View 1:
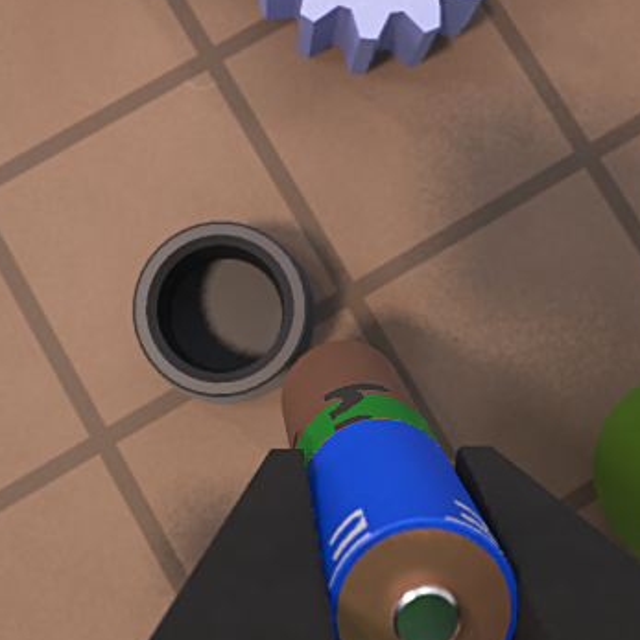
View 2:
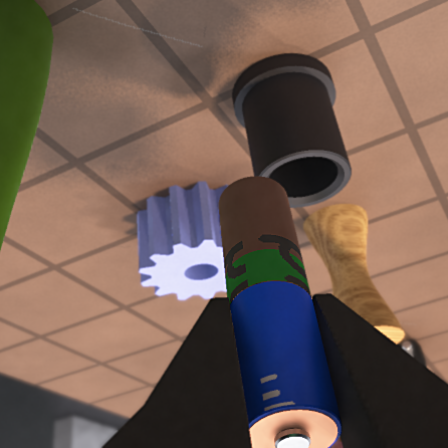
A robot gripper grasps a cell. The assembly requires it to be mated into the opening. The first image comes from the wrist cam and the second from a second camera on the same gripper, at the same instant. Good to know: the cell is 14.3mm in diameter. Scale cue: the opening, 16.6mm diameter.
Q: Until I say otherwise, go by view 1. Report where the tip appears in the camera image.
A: (342, 399)

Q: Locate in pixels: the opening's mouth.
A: (220, 307)

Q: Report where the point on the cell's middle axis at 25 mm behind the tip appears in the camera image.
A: (373, 481)

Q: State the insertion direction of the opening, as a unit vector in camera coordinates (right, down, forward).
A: [-0.01, 0.16, 0.99]

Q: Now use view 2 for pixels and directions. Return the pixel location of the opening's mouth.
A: (304, 181)

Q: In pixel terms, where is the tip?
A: (253, 202)

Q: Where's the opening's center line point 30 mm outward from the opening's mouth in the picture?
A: (333, 301)

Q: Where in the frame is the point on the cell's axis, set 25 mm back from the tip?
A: (268, 296)

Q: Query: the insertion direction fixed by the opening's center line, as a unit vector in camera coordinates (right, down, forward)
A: [-0.11, -0.77, 0.63]

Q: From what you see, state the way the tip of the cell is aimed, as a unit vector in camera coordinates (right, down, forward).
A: [-0.06, -0.57, 0.82]

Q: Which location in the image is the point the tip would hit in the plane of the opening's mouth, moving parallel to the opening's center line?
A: (245, 156)

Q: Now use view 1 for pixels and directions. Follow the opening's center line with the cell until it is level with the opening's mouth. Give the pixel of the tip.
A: (335, 395)

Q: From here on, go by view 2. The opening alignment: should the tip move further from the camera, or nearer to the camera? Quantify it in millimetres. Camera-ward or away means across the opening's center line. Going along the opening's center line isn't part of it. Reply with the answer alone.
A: 14.2 mm further

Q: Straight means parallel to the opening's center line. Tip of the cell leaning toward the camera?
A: No
